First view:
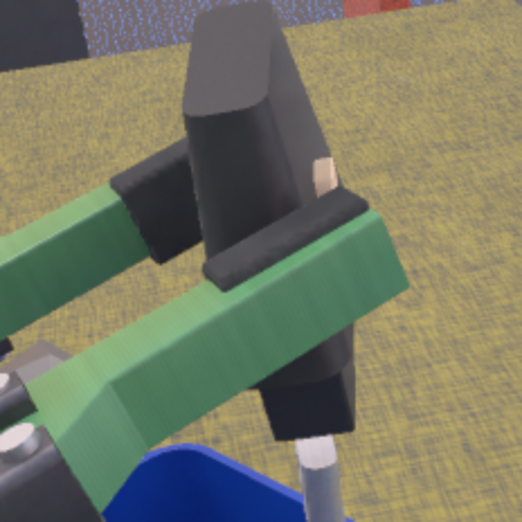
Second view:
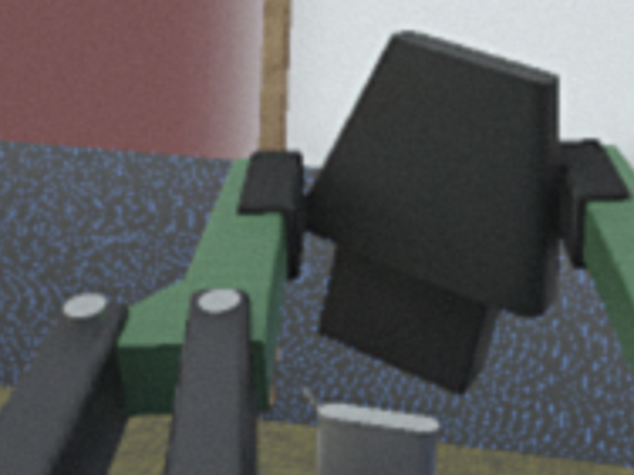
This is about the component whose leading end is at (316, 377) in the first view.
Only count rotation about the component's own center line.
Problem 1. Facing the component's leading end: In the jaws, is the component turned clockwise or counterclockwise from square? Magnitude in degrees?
26° counterclockwise

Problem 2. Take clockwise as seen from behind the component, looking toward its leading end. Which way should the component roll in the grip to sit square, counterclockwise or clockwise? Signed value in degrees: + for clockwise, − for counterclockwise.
-26

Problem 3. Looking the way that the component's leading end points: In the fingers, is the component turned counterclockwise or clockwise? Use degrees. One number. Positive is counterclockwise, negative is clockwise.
-26

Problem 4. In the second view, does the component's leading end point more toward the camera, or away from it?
Away

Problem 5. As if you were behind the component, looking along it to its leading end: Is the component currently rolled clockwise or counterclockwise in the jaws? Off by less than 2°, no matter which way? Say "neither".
Clockwise
